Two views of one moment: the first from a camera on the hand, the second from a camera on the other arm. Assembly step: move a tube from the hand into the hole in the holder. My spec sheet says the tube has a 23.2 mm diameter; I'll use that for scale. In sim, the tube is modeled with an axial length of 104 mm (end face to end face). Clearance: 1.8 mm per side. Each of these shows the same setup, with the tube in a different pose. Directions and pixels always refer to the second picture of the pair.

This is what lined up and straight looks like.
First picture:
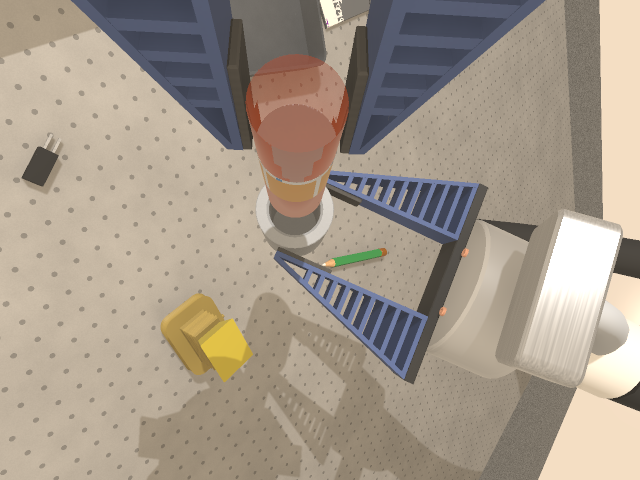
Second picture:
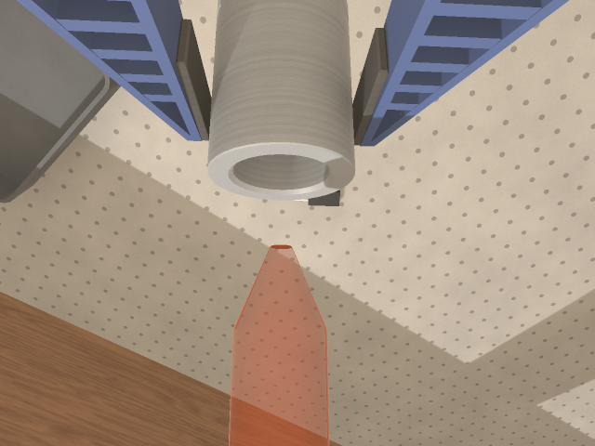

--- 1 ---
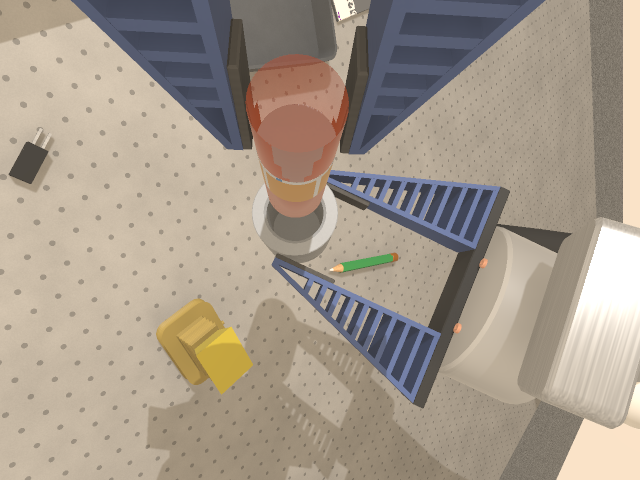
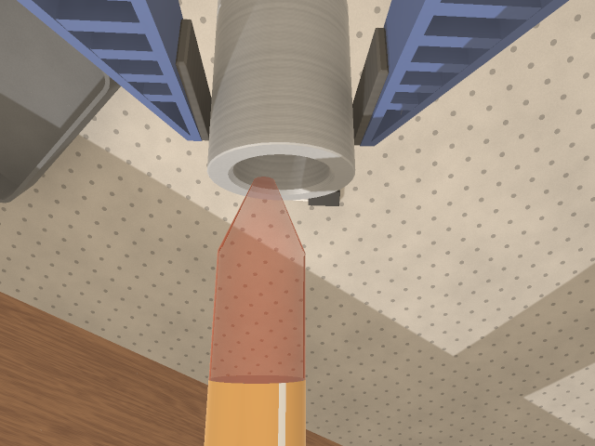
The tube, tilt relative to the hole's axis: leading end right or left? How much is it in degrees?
1° right
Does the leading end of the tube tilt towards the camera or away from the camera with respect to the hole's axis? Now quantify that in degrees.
1° away
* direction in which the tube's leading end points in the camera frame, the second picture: [0.01, -0.96, 0.29]

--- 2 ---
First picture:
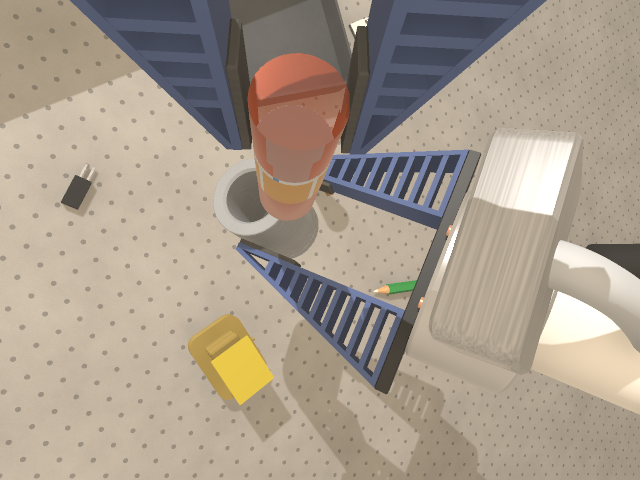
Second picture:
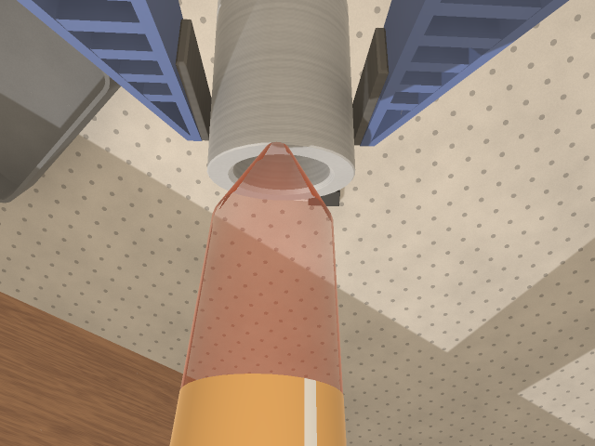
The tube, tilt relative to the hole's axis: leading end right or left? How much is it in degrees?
2° right
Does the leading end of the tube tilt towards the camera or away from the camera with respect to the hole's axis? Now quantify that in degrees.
22° away
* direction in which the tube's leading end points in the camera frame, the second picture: [0.01, -0.79, 0.61]

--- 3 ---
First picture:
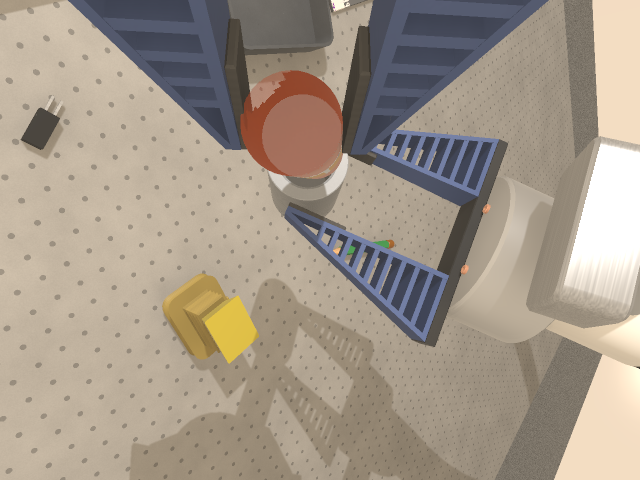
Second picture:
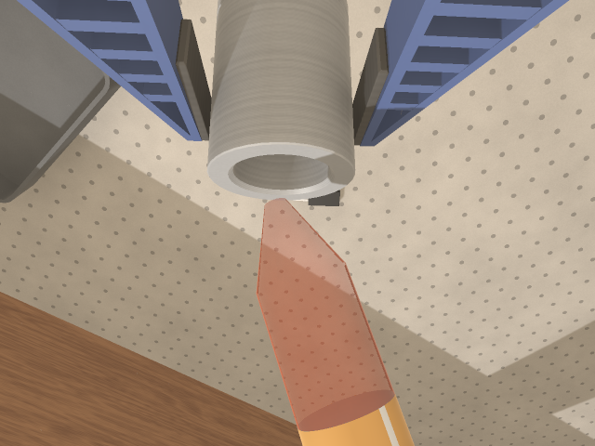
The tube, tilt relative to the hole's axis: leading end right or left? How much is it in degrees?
19° left
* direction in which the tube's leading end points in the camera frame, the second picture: [-0.32, -0.91, 0.25]

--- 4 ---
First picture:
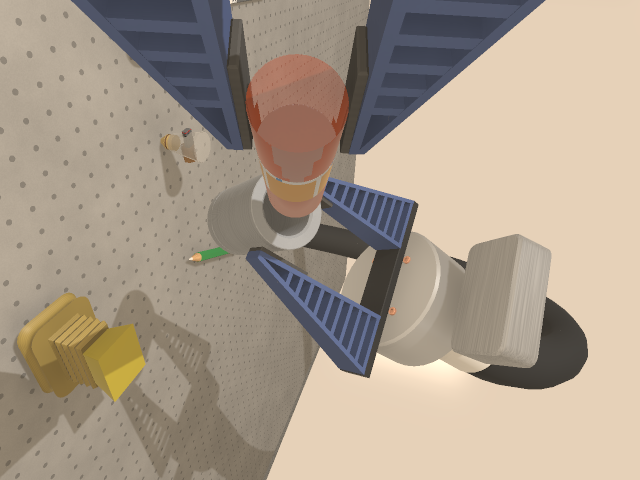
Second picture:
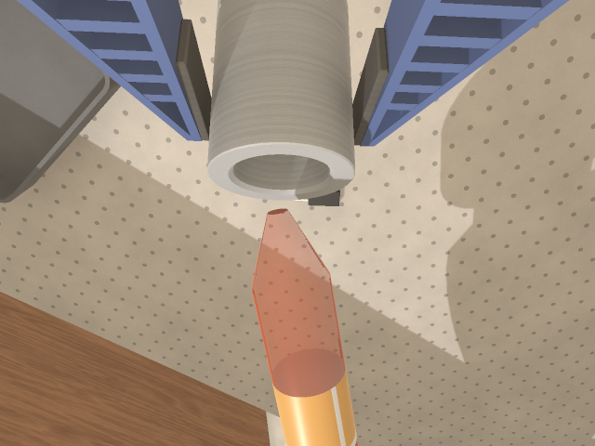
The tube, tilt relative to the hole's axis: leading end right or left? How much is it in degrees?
11° left
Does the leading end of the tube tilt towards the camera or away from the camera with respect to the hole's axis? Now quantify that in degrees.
31° towards
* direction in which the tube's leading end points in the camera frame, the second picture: [-0.17, -0.95, -0.27]

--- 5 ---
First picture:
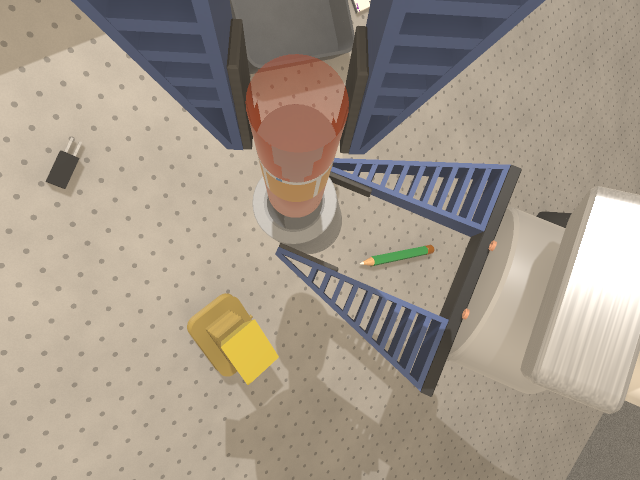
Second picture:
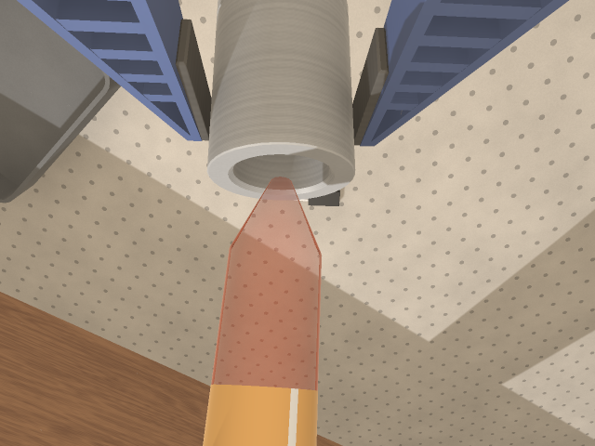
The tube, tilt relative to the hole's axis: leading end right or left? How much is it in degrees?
4° right
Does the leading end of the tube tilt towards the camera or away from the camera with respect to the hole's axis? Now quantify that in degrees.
9° away
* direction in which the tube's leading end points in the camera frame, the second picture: [0.05, -0.91, 0.41]
